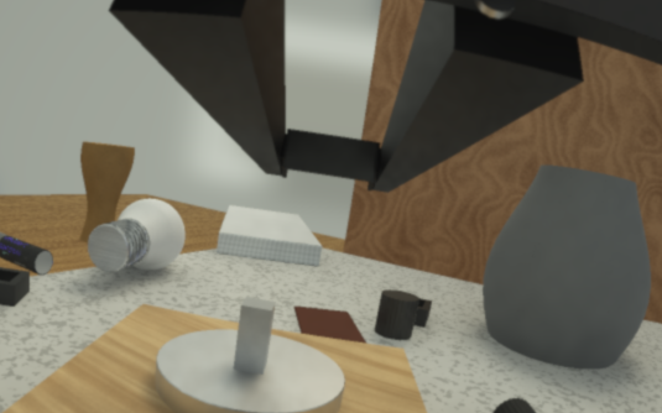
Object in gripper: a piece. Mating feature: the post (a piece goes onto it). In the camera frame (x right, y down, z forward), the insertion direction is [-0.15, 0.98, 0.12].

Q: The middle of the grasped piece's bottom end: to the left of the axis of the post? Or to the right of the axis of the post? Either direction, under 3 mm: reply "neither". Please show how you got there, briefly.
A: Lower end at [328, 174], post at [258, 303]
Gap along the axis ≈ 39.7 mm
Pushed straight on, it lands at [306, 311]
Its miss has a component of 48.3 px to the right
Scale that way ≈ 3.47 px/mm
Offset = 48.3 / 3.47 = 13.9 mm
Final answer: right
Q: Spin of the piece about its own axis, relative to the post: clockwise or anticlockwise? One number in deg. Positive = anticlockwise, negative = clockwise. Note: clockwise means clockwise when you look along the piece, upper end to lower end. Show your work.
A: Across its lower end, its midline runs from [285, 168] to [370, 181]
Matched to the post, that would run from [285, 168] to [370, 181]
So it's rolled about 0°
Final answer: 0
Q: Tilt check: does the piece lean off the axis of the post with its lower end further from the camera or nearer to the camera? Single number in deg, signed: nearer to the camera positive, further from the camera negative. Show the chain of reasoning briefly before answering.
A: If it were straight, the piece would be seen about 89° from end-on
It's seen about 89° from end-on
Its upper end leans 89 - 89 = 0°
Final answer: 0
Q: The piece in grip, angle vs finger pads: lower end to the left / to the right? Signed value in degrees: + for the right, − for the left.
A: 0
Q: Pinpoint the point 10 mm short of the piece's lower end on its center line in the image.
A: [333, 138]
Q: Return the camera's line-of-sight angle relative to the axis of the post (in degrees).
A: 72
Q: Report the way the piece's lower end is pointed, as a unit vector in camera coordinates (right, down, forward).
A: [-0.15, 0.98, 0.12]
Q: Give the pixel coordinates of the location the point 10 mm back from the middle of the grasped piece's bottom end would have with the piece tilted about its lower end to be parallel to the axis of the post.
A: [333, 138]
